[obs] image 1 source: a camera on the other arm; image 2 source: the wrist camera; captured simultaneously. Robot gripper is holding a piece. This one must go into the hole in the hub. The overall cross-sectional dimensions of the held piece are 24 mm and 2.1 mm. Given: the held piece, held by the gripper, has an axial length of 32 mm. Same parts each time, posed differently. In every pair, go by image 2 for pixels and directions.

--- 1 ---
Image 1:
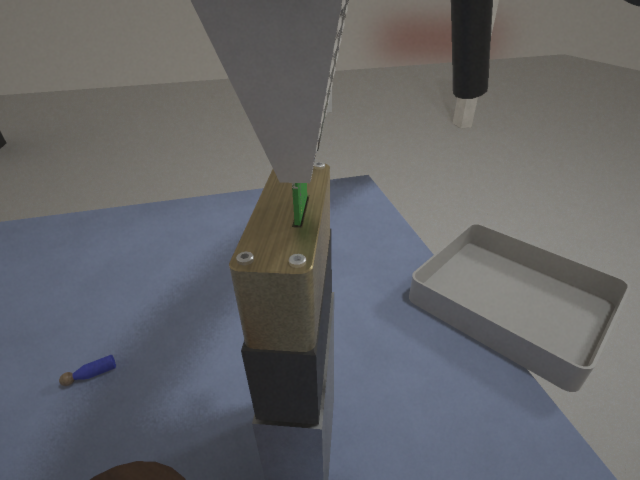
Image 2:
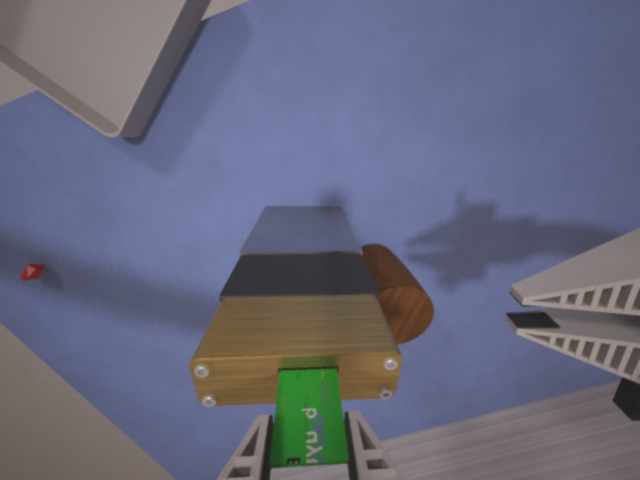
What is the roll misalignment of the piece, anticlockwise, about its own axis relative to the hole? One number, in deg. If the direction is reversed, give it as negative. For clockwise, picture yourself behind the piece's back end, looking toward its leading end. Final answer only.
0
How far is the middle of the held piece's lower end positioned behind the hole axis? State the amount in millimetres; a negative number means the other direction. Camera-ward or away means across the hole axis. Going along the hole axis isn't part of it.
0.0
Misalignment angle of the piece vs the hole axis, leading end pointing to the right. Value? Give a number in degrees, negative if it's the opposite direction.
0
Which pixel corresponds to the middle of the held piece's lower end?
[308, 371]
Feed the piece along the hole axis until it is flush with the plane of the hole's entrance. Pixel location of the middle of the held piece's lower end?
[308, 370]
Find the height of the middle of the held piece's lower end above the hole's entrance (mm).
0.2 mm

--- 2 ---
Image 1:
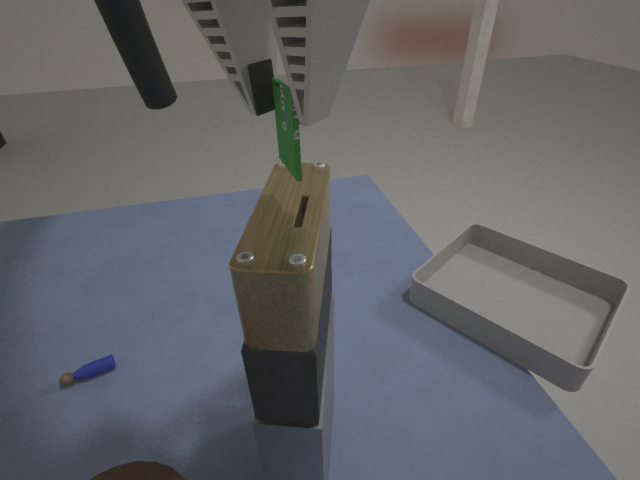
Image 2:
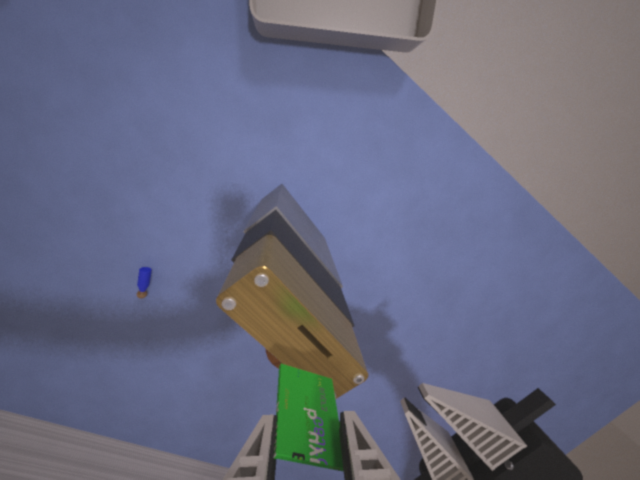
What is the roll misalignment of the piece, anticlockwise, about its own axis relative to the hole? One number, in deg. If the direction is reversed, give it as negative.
+26
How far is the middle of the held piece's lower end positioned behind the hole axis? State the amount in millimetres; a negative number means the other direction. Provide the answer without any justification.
-0.6
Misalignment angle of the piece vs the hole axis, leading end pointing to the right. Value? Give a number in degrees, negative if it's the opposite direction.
+1
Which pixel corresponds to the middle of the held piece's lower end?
[306, 372]
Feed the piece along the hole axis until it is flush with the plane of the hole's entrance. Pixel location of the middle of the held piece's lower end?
[304, 343]
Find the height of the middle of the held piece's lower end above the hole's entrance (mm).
16.8 mm
